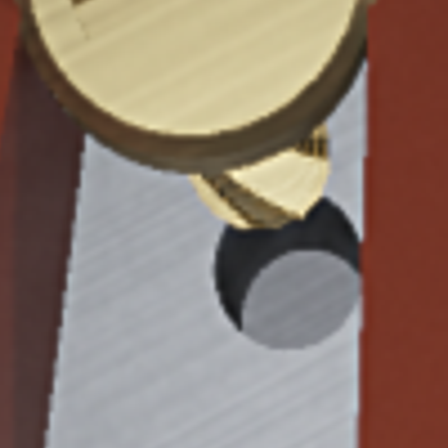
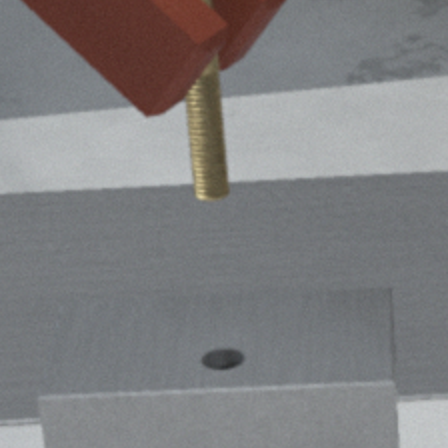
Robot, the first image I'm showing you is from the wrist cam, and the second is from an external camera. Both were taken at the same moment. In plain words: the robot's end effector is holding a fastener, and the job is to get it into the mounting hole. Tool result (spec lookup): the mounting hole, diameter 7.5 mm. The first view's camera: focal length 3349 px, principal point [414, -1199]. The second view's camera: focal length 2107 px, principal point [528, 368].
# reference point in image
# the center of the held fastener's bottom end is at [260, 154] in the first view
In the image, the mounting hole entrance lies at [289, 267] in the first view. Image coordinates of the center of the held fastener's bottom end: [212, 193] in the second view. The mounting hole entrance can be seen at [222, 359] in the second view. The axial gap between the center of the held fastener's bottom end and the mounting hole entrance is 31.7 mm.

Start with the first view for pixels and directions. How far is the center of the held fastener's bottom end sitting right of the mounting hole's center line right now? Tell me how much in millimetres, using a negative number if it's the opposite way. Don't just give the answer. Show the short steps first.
Tip at [260, 154], mounting hole at [289, 267]
Gap along the axis ≈ 31.7 mm
Pushed straight in, it lands at [290, 248]
Its miss has a component of 1.4 px right
Scale that way ≈ 20.2 px/mm
Offset = 1.4 / 20.2 = 0.1 mm
Answer: 0.1

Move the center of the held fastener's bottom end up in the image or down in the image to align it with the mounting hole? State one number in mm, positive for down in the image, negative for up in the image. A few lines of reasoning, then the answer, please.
Tip at [260, 154], mounting hole at [289, 267]
Gap along the axis ≈ 31.7 mm
Pushed straight in, it lands at [290, 248]
Its miss has a component of 19.6 px up in the image
Scale that way ≈ 21.9 px/mm
Offset = 19.6 / 21.9 = 0.9 mm
Answer: 0.9
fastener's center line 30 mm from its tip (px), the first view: [216, 23]
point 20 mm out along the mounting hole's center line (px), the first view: [270, 214]
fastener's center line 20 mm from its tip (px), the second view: [201, 80]
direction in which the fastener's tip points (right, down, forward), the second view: [0.01, 0.86, 0.50]
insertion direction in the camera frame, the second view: [0.01, 0.86, 0.50]
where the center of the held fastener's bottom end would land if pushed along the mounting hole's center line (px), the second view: [227, 360]
